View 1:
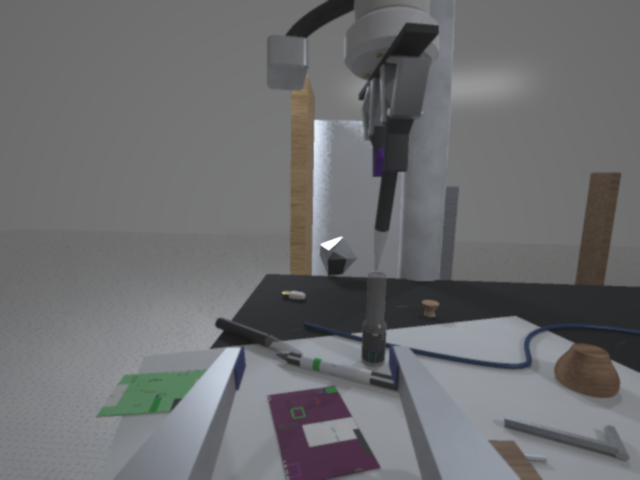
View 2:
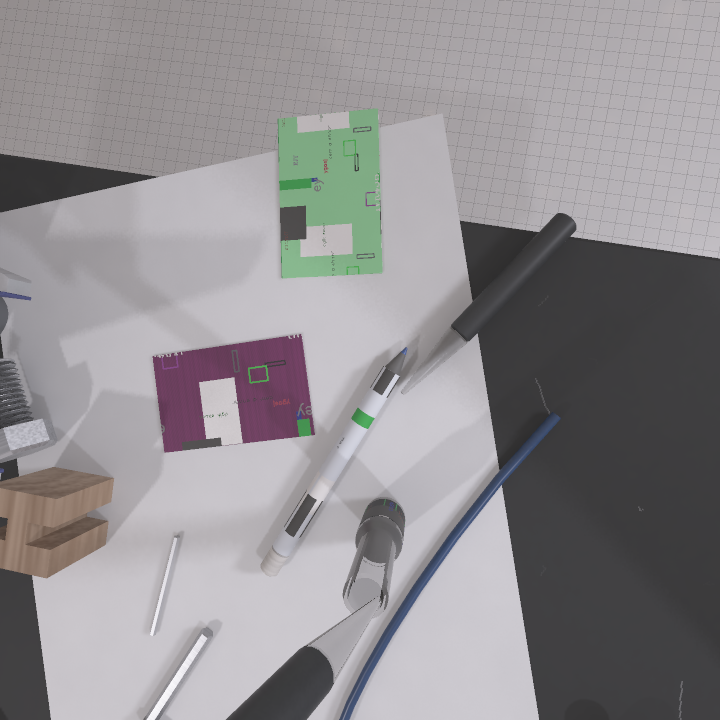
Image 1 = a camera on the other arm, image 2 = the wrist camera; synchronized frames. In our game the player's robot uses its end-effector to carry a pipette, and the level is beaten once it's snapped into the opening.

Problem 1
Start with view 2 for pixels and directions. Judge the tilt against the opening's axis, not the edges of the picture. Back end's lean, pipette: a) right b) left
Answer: b

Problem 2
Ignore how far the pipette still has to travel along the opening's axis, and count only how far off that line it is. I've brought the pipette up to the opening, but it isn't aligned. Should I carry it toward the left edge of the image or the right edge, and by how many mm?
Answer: The left edge, 4.6 mm
